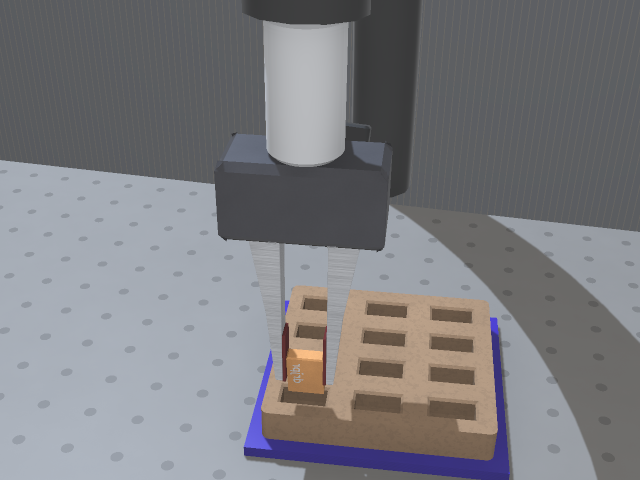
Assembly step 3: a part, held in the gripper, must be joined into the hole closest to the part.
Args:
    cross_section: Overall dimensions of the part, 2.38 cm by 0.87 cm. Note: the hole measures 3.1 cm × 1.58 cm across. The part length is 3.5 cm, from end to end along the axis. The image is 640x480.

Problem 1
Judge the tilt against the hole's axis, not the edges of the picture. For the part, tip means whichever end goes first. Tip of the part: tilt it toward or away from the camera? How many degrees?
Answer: Toward, 10°
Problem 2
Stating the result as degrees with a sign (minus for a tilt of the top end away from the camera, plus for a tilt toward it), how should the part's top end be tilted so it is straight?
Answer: -10°
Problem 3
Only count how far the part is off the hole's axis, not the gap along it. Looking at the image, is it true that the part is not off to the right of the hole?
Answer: No
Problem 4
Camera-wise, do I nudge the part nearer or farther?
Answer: farther
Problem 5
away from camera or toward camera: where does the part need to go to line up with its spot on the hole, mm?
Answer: away from camera, 7.8 mm
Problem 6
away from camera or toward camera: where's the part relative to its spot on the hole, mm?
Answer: toward camera, 7.8 mm
